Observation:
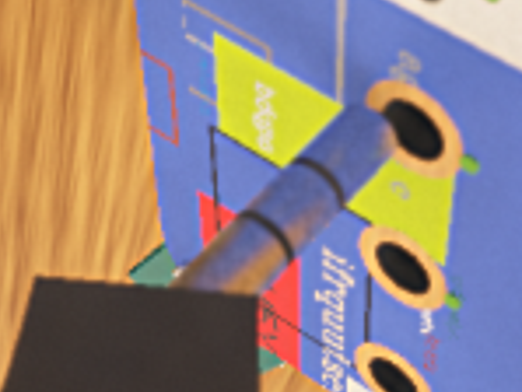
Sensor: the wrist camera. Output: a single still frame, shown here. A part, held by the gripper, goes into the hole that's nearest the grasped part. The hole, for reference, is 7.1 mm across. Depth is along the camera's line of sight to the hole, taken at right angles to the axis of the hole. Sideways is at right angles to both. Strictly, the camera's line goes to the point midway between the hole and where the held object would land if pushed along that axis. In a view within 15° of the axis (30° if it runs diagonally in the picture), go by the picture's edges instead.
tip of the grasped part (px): [374, 124]
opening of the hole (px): [413, 130]
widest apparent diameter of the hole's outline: 78 px
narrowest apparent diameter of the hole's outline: 44 px
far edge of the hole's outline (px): [397, 144]
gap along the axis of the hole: 1.9 mm
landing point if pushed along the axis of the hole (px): [387, 113]

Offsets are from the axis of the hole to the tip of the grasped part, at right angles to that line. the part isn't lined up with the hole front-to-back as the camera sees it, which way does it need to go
forward, toward the camera

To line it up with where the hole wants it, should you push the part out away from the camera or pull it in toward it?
Pull in

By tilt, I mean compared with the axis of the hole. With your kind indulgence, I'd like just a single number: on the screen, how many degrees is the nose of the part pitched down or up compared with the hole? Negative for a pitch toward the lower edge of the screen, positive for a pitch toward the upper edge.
+2.3°
